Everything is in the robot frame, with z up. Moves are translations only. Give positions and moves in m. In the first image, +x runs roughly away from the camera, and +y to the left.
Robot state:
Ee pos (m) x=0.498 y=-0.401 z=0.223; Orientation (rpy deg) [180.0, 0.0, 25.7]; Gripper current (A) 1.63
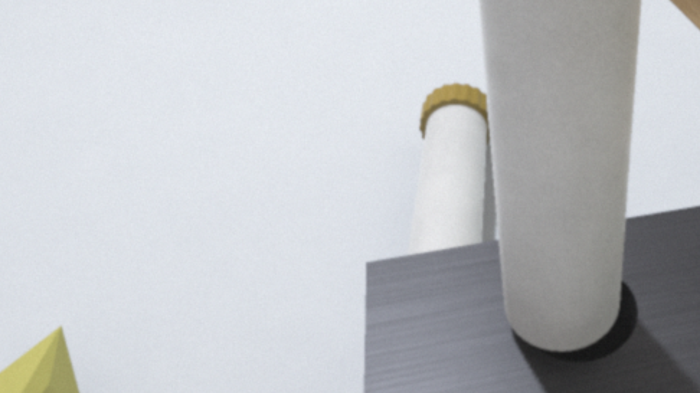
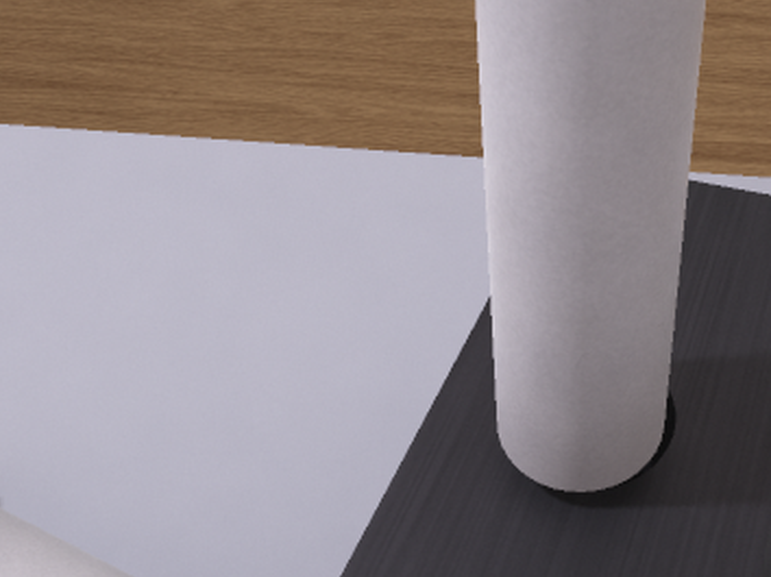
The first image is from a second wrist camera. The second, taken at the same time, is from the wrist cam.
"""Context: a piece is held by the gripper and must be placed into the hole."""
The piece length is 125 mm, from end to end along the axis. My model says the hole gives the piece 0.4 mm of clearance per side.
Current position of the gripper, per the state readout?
x=0.498 y=-0.401 z=0.223

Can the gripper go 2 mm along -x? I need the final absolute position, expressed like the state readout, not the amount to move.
x=0.496 y=-0.401 z=0.223

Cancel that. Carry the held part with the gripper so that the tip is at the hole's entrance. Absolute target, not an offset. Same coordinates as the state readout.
x=0.498 y=-0.405 z=0.220
